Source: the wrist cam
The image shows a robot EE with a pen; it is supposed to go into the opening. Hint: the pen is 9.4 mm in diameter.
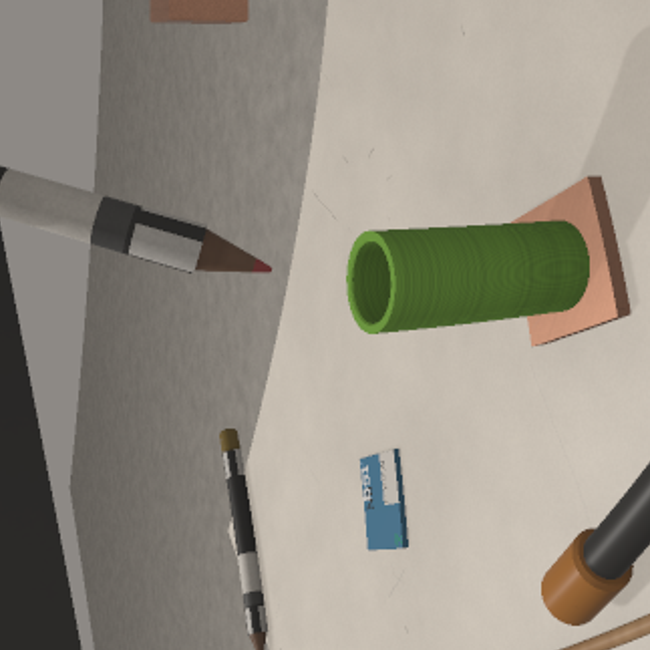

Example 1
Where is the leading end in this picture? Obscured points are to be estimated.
[271, 270]

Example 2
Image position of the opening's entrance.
[369, 282]

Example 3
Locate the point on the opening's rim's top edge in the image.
[367, 241]

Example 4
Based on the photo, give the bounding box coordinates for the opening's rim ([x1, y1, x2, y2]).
[351, 241, 389, 323]

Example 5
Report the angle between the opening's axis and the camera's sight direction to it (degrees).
60.8 deg

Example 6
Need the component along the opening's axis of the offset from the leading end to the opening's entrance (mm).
22 mm

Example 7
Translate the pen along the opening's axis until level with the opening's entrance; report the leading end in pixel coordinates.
[376, 264]

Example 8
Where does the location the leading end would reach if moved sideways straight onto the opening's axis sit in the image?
[266, 288]

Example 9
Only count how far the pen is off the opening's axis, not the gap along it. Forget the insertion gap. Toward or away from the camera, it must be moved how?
Away from the camera

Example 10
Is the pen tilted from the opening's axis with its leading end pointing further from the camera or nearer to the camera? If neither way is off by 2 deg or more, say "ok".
Nearer

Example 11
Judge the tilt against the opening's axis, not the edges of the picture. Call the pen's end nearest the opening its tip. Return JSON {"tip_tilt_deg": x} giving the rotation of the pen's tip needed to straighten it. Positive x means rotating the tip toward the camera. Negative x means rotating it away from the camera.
{"tip_tilt_deg": -16.1}

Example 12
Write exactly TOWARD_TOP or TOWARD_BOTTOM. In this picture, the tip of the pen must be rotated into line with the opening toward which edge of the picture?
TOWARD_TOP

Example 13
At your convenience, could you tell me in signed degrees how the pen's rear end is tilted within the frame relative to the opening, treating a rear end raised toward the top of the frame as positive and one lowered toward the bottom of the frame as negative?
+18.3°

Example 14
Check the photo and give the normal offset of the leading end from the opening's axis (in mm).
4 mm
